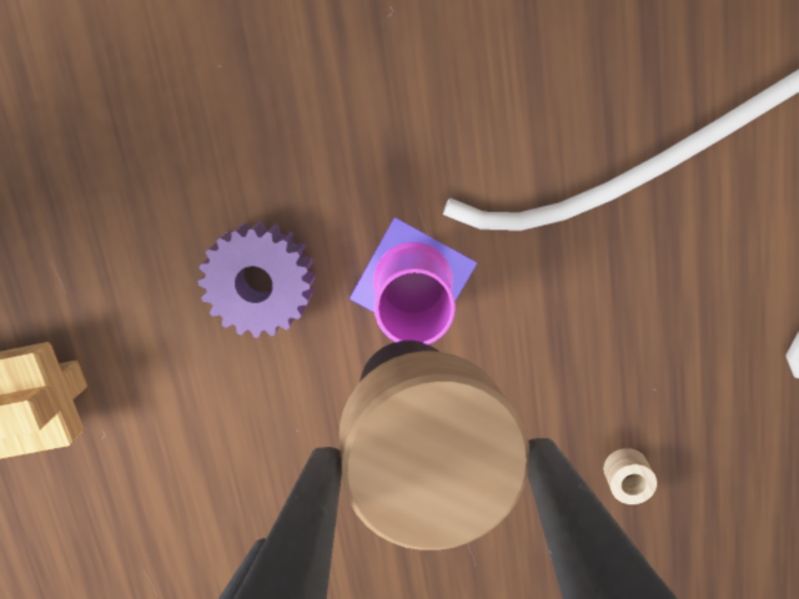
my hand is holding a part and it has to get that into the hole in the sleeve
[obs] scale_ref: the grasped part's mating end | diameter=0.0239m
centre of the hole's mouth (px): (414, 308)
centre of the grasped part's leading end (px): (406, 385)
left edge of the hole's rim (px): (378, 307)
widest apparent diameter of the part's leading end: 95 px
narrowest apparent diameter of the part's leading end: 89 px
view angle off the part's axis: 21°
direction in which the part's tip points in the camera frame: [-0.11, -0.24, 0.97]
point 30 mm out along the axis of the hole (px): (416, 332)
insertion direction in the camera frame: [0.01, -0.25, 0.97]
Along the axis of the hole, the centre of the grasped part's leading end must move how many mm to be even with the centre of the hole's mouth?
Can't tell exactly when looking along the axis: probably 60 to 86 mm. A look from the side would settle it.
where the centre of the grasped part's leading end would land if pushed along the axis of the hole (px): (405, 303)
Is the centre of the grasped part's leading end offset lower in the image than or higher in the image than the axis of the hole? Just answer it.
higher
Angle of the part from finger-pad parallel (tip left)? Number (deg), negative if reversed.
7
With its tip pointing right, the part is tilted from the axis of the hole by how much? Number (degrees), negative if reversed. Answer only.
-7
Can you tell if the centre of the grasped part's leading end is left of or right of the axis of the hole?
left
